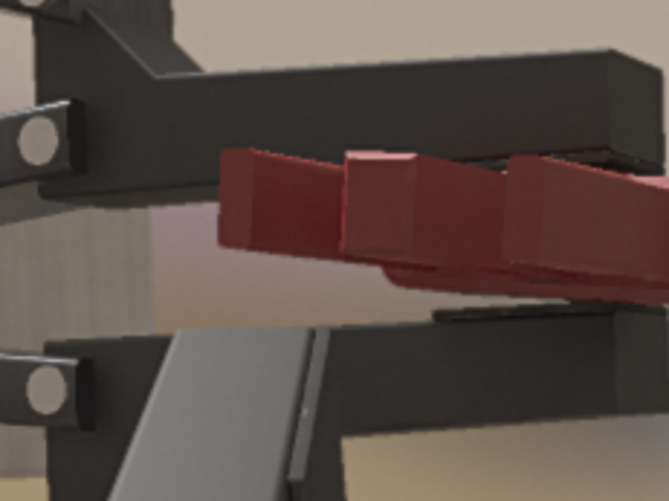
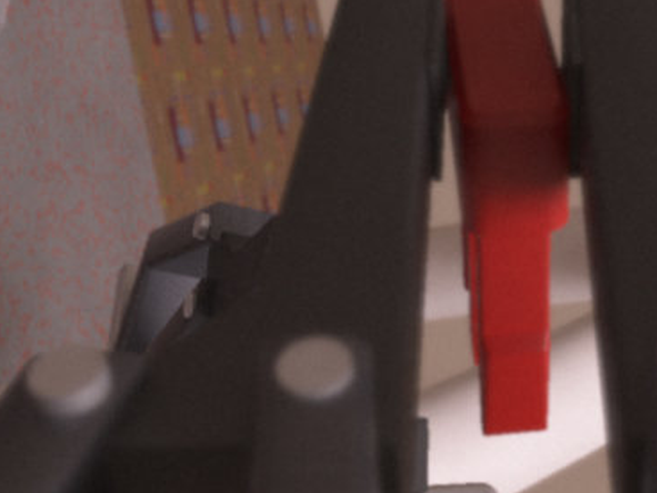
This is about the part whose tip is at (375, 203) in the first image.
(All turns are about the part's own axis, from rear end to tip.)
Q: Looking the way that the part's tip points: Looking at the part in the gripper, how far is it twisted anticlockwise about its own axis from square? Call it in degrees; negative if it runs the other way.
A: +6
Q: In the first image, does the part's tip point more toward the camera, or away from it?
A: Toward
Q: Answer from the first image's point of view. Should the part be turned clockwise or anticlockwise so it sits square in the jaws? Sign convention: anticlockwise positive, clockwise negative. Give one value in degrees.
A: +6
